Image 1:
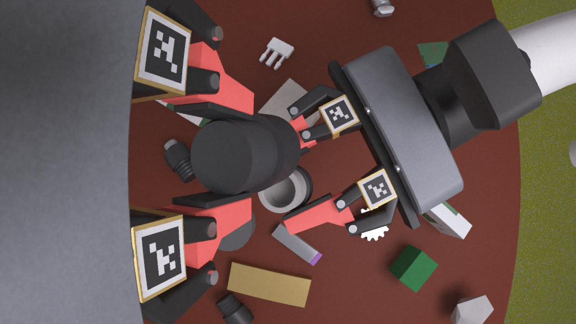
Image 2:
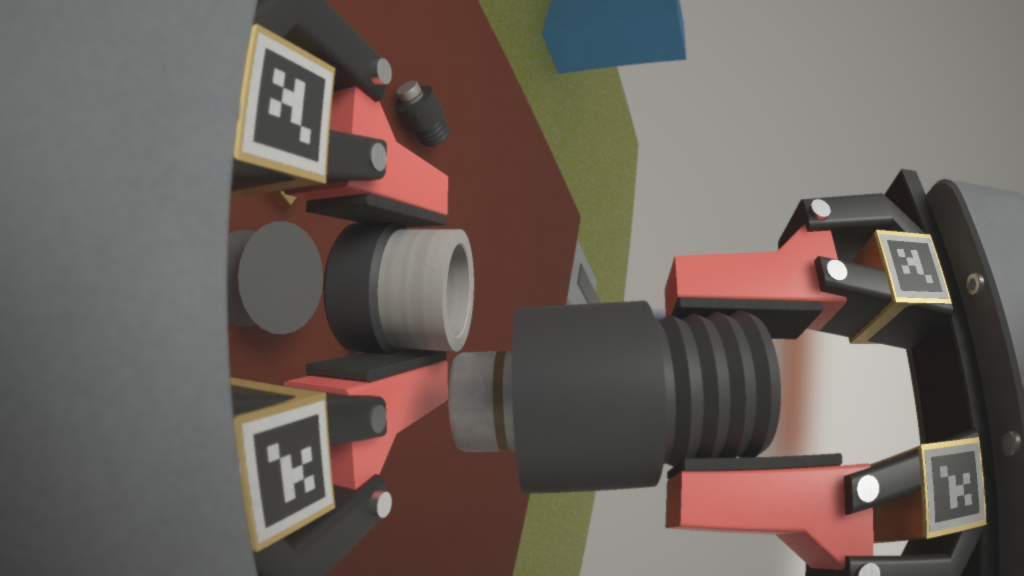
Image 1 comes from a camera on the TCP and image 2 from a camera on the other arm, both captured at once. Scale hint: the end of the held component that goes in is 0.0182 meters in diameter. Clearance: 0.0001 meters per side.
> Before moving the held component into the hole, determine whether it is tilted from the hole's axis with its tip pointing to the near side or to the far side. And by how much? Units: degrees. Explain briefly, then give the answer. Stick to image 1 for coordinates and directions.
If it were straight, the held component would be seen about 21° from end-on
It's seen about 21° from end-on
Its tail end leans 21 - 21 = 0°
Answer: 0°
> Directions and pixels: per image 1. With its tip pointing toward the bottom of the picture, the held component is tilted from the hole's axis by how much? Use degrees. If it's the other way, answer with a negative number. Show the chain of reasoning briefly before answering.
Tip at (275, 147)
50 mm back along its center line: (226, 156)
If it were straight, that would be at (226, 142)
The difference has a component of 13.7 px toward the bottom of the picture
At about 2.78 px/mm, that's 13.7 / 2.78 = 4.9 mm
Its tail end leans asin(4.9 / 50) = 6° that way, so its tip points toward the top of the picture
Answer: -6
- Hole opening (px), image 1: (278, 190)
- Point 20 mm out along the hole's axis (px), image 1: (263, 195)
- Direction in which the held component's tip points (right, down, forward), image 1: [0.32, -0.11, 0.94]
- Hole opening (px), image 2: (459, 290)
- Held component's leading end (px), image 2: (459, 402)
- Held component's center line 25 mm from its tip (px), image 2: (597, 397)
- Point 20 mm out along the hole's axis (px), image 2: (560, 293)
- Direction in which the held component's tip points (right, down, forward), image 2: [-0.99, 0.06, 0.10]
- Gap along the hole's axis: 3.0 mm
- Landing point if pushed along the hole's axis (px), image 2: (443, 401)
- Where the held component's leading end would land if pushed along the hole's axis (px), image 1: (277, 148)
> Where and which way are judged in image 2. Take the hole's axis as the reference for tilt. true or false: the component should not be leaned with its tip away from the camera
false
